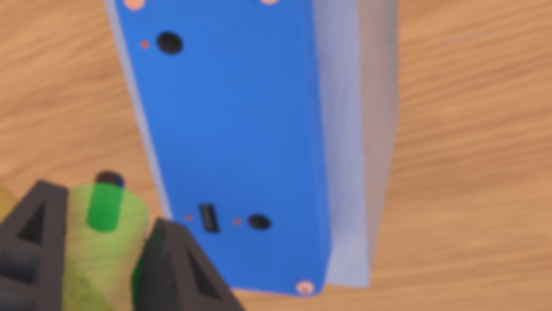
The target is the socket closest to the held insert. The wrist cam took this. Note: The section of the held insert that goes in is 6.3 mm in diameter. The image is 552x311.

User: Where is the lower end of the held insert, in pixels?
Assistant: (109, 179)

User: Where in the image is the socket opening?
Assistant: (169, 43)

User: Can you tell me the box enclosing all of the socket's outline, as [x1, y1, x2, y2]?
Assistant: [155, 31, 183, 55]

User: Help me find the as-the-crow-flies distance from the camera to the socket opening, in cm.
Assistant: 19.8 cm

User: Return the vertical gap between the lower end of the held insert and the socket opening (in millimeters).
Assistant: 47 mm

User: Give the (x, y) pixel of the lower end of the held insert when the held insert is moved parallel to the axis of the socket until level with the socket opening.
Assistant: (175, 43)

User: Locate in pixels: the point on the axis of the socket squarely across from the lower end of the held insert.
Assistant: (103, 179)

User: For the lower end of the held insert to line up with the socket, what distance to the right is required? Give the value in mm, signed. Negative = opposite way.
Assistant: -1

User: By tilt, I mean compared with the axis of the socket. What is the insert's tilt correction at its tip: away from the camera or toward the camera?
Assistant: The tip needs 3° away from the camera.

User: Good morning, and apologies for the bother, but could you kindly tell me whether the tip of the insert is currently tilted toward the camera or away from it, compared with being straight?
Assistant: Toward

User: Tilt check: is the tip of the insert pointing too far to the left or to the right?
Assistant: left
